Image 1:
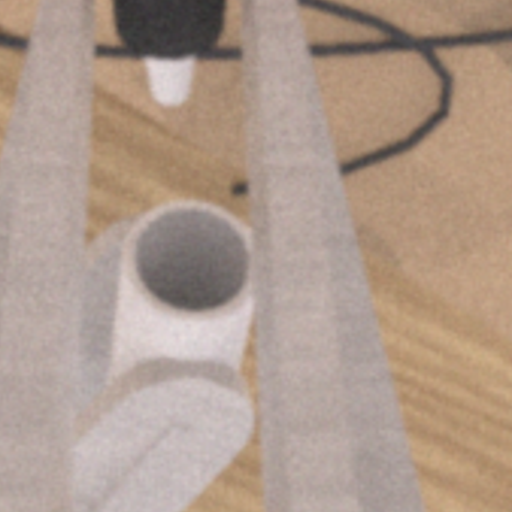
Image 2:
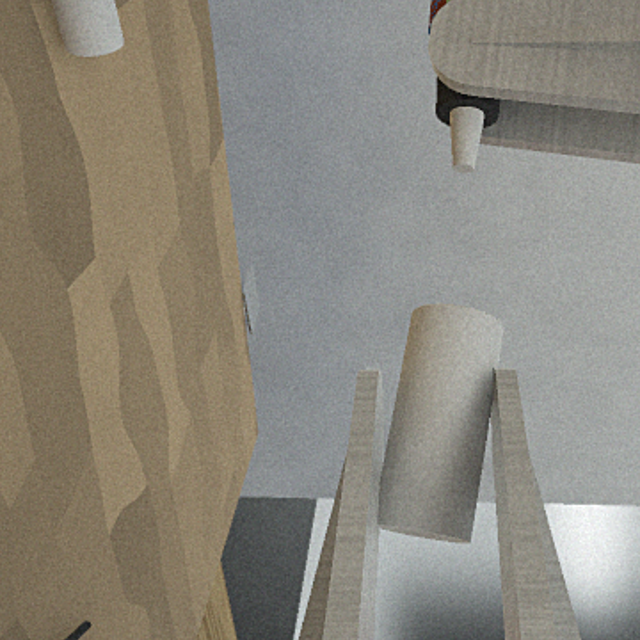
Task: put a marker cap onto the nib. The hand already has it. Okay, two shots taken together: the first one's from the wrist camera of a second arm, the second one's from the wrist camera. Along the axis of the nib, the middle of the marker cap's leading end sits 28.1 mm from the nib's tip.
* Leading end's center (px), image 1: (192, 258)
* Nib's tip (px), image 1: (170, 91)
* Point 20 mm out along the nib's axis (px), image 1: (171, 210)
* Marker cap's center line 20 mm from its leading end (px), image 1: (177, 343)
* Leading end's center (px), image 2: (458, 320)
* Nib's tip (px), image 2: (463, 168)
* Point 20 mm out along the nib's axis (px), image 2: (456, 272)
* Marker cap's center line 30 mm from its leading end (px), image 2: (429, 486)
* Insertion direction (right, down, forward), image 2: [0.07, -0.97, 0.21]
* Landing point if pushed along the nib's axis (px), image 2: (468, 174)
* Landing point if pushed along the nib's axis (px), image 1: (192, 96)
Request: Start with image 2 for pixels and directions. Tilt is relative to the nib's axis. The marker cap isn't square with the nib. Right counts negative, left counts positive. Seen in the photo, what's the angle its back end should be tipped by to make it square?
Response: -6°
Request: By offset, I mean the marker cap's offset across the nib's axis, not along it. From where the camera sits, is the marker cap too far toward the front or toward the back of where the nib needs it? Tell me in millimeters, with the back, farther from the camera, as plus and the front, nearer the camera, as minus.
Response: +2.3 mm
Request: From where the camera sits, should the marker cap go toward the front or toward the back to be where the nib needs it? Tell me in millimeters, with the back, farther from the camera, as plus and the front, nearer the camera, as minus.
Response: -2.3 mm
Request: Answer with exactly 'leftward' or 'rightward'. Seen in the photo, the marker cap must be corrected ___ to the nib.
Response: leftward
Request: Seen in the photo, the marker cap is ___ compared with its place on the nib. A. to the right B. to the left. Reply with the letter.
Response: A
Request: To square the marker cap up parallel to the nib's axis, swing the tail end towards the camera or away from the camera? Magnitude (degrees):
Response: Away, 5°
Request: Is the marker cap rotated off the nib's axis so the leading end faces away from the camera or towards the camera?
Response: Away
